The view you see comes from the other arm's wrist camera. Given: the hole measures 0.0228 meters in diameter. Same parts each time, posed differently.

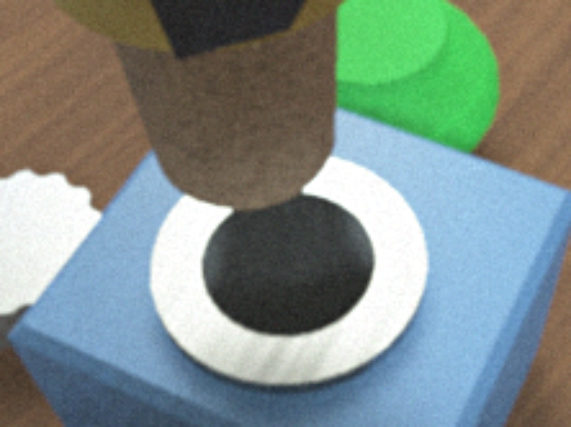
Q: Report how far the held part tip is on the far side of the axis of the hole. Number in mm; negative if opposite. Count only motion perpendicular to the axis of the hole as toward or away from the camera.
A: 1.7
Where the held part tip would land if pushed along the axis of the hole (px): [264, 253]
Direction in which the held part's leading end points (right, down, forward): [0.02, 0.54, 0.84]
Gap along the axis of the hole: 22.9 mm

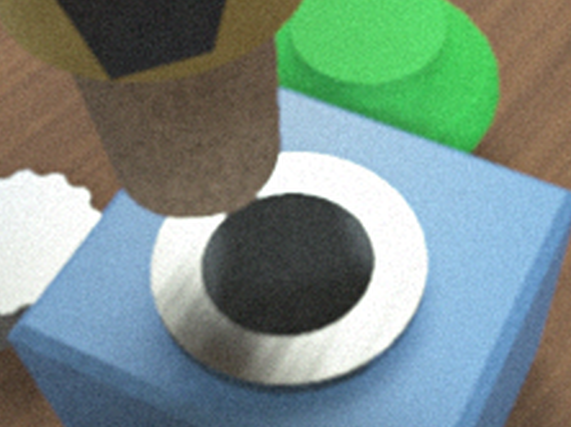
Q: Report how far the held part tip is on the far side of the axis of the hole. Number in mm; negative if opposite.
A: 7.6
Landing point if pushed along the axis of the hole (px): [214, 225]
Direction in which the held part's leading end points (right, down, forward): [0.02, 0.54, 0.84]
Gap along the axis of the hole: 14.9 mm

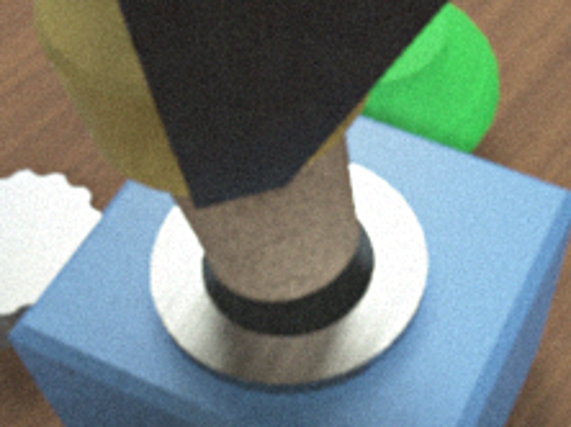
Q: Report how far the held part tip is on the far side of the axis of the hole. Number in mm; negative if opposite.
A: 2.5
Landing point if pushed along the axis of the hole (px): [284, 245]
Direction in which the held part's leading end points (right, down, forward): [0.15, 0.54, 0.83]
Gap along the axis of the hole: 2.6 mm

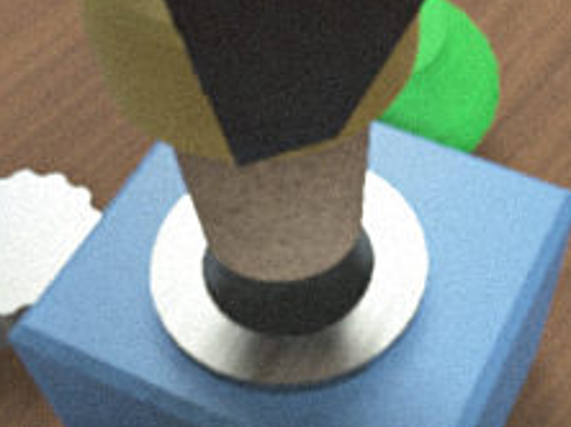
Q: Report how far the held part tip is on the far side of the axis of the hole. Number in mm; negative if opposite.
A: 0.0
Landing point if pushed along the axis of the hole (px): [288, 260]
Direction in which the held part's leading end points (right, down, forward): [0.02, 0.54, 0.84]
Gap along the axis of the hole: 10.8 mm

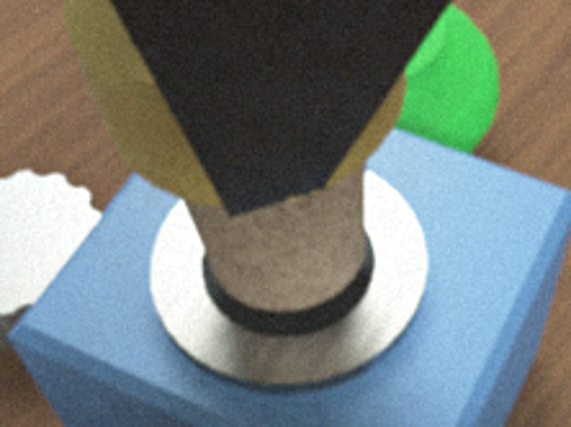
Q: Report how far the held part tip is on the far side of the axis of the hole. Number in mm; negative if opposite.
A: -0.1
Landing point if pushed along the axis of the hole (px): [289, 260]
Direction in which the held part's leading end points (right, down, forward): [0.07, 0.53, 0.84]
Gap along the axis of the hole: 4.3 mm

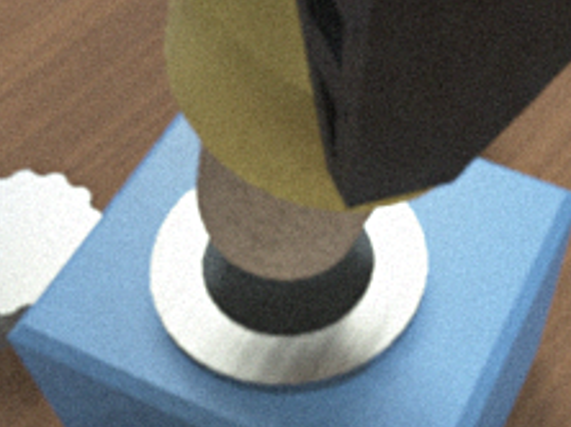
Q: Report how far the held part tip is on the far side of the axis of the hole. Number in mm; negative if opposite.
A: 0.0
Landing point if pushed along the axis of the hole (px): [287, 260]
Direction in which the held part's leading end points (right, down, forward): [-0.23, 0.38, 0.89]
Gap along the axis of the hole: 12.8 mm

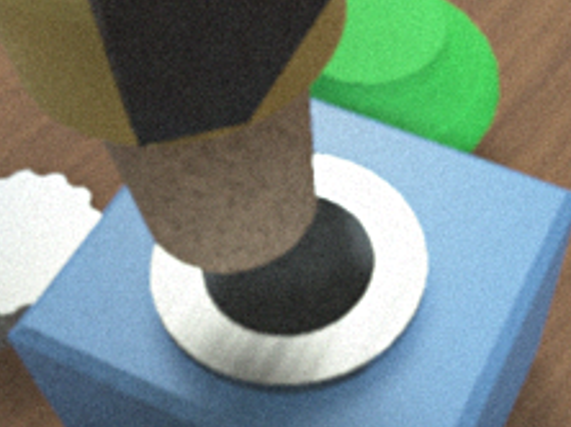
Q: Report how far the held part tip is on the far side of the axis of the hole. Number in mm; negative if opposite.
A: -0.8
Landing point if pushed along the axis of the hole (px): [245, 272]
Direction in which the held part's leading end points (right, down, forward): [0.07, 0.53, 0.85]
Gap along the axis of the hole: 15.6 mm
